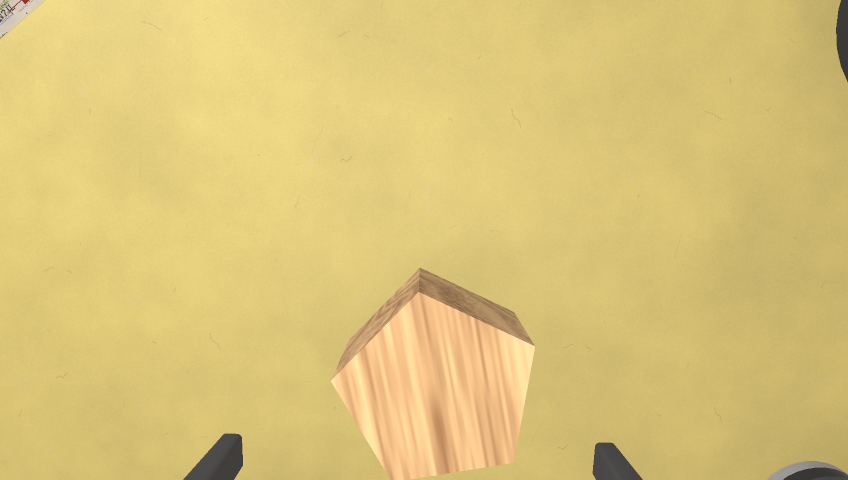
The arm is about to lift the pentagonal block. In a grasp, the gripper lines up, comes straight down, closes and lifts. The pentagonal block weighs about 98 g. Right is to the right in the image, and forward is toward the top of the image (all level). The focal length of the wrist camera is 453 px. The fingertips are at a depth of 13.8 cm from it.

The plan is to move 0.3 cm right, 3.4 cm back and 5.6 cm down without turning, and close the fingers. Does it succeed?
No

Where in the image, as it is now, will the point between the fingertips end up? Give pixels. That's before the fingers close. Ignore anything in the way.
(426, 446)
